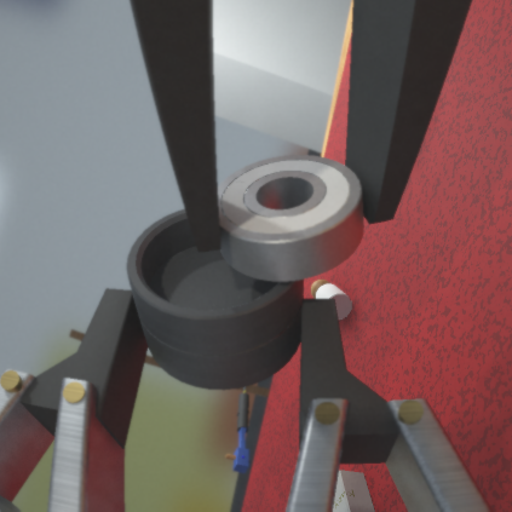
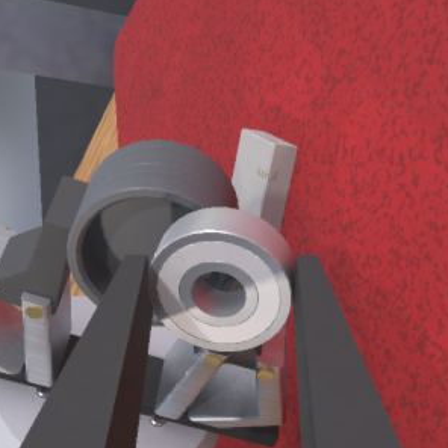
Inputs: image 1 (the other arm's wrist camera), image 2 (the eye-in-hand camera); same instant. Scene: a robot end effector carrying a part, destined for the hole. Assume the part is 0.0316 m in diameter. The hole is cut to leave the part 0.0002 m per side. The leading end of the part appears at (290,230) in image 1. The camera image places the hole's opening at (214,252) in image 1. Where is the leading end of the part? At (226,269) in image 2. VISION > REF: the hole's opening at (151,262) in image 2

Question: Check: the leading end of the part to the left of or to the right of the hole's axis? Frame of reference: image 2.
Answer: Right
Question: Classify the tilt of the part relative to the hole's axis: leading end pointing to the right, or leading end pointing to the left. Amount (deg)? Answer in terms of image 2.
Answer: Right, 7°
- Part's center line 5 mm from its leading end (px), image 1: (287,212)
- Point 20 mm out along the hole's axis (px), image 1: (205,171)
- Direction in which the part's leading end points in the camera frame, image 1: [0.10, 0.86, 0.50]
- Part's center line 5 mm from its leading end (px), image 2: (222,282)
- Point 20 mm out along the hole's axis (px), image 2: (139,317)
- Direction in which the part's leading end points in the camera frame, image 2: [0.14, -0.58, 0.80]
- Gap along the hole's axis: 2.3 mm
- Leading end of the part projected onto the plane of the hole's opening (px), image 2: (226,263)
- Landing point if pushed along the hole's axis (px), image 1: (290,239)
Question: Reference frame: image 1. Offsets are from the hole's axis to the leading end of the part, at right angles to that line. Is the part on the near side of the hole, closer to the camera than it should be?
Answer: No
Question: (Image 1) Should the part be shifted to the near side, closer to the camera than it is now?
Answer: Yes
